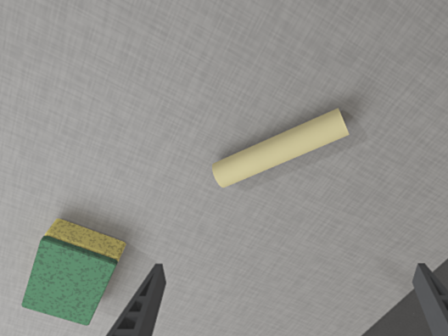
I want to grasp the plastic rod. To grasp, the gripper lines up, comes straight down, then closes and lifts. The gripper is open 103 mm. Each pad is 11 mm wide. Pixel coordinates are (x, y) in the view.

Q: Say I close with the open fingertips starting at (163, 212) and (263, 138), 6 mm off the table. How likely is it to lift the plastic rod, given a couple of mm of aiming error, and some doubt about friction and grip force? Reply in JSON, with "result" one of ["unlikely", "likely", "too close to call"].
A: {"result": "unlikely"}
